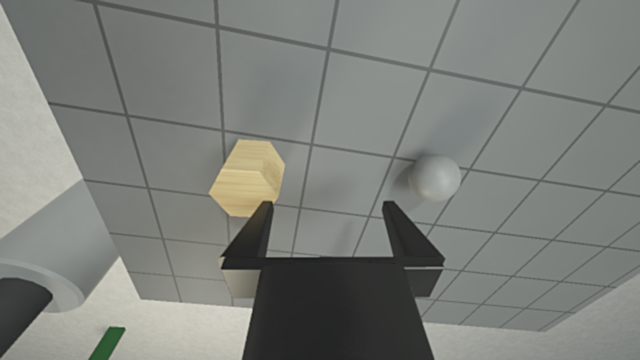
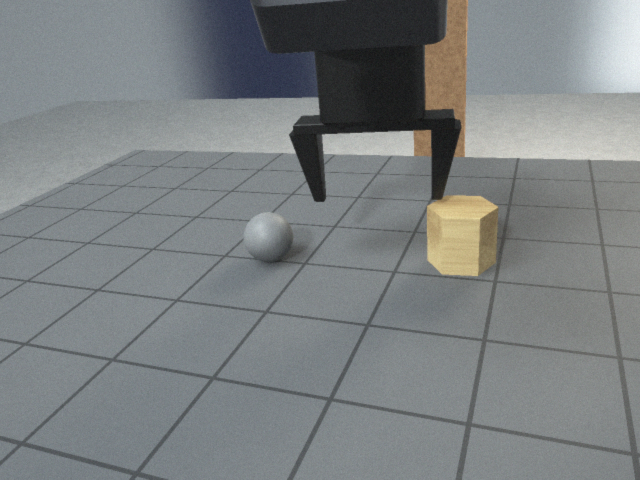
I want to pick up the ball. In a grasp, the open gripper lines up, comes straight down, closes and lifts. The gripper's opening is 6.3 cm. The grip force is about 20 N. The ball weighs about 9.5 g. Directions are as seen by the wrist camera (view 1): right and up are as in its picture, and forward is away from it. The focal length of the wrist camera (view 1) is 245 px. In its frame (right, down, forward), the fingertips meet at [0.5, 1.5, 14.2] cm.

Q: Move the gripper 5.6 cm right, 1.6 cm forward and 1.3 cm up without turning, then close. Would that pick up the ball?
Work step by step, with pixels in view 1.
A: Open fingertips: [365, 183] and [463, 183]
Their height above the table: 1.9 cm
Way in: clear.
The fingers overlap it by 1.3 cm from their tips.
Width at the pads: 3.0 cm
Once gripped, the pads press on it about 10° from head-on.
Weight: about 9.5 g
Center of mass: [433, 177], 0.2 cm horizontally from the middle of where it's gripped
The pads can hold that.
Answer: Yes.
